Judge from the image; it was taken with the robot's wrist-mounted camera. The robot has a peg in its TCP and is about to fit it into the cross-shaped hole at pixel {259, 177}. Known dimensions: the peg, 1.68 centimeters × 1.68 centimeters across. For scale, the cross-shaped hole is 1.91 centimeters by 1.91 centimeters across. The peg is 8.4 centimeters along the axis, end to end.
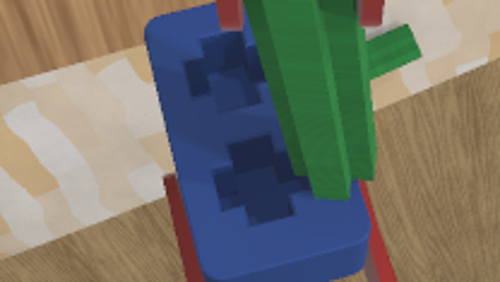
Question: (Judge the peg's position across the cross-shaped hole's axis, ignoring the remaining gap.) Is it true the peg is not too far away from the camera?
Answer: No

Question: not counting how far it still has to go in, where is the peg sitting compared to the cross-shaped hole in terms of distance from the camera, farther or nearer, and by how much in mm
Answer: farther, 2.5 mm

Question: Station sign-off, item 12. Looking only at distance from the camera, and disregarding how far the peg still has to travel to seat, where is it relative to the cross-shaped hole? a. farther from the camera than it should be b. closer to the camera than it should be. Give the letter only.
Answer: a

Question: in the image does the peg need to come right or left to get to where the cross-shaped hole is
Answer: left

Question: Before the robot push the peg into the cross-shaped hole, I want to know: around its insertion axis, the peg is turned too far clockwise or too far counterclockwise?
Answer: Too far clockwise

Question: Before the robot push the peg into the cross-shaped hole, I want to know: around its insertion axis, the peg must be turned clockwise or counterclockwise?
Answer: Counterclockwise

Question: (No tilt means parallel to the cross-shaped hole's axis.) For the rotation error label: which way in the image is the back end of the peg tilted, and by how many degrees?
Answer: Left, 5°

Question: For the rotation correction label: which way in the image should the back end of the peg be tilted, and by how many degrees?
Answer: Right, 5°

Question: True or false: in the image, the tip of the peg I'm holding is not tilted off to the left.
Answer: True
